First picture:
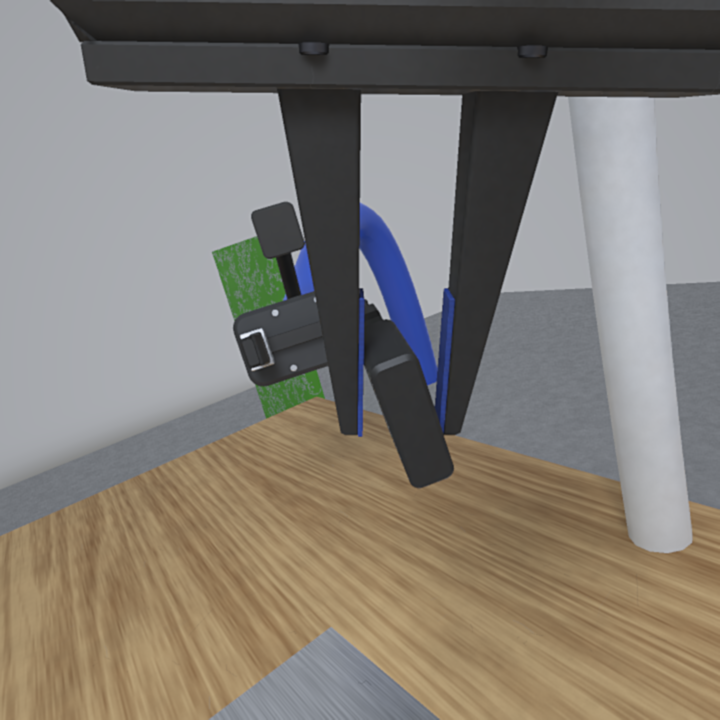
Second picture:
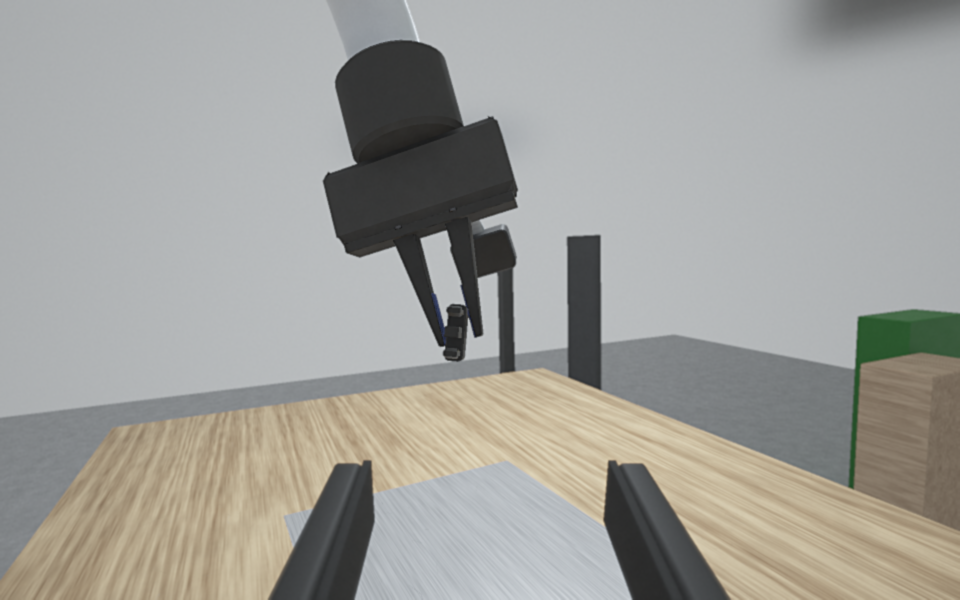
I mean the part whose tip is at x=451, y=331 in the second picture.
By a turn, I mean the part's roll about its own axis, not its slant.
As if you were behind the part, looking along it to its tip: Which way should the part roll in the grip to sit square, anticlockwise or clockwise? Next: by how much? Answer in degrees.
20° clockwise
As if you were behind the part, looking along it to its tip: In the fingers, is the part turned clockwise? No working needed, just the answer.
no
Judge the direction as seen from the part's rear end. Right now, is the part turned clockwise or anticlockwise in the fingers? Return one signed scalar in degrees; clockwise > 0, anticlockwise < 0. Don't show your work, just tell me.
-20
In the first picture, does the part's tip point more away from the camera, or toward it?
away
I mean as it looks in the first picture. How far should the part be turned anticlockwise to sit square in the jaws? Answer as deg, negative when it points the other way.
-20
